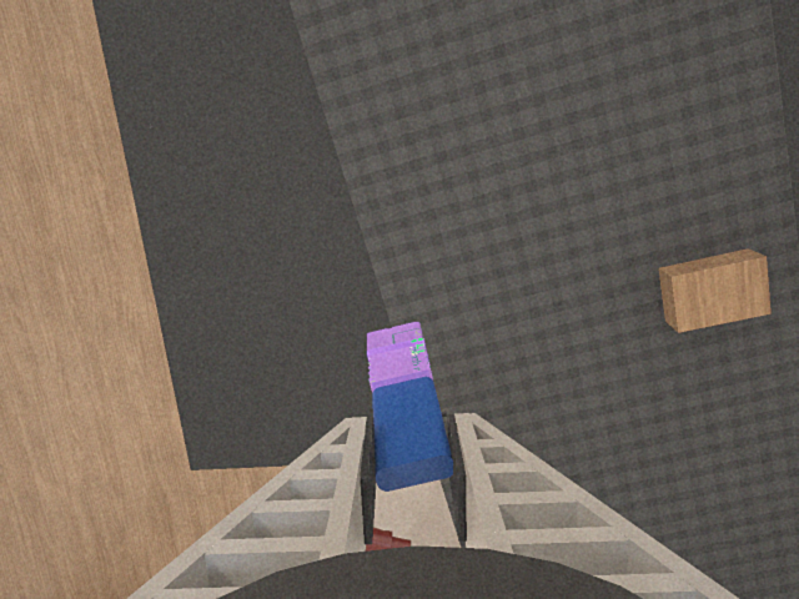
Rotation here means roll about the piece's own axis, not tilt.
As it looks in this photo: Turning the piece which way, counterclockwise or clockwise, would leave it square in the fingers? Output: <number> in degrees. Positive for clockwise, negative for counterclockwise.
11
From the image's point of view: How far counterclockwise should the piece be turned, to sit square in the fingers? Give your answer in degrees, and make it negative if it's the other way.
-11
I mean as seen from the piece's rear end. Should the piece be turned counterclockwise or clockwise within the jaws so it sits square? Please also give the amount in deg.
11° clockwise
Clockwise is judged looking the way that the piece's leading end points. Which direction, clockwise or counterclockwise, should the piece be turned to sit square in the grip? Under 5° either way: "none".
Clockwise
